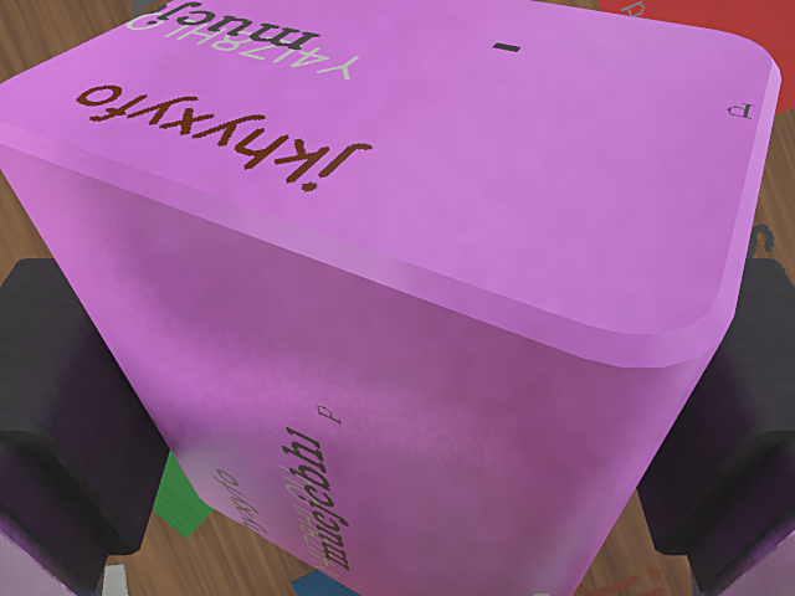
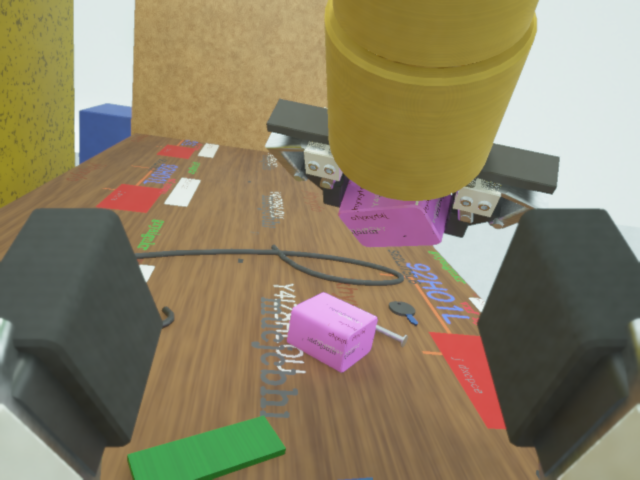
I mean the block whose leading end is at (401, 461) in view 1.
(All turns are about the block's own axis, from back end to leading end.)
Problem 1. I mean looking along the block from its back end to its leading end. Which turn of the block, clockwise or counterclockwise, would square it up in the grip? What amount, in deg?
Counterclockwise, 28.5 deg
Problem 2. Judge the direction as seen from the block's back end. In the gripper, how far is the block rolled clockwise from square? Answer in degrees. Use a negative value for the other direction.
28.5
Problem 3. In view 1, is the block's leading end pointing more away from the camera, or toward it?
Away
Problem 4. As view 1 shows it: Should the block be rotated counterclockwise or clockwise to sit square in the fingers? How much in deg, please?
Counterclockwise, 28.5 deg
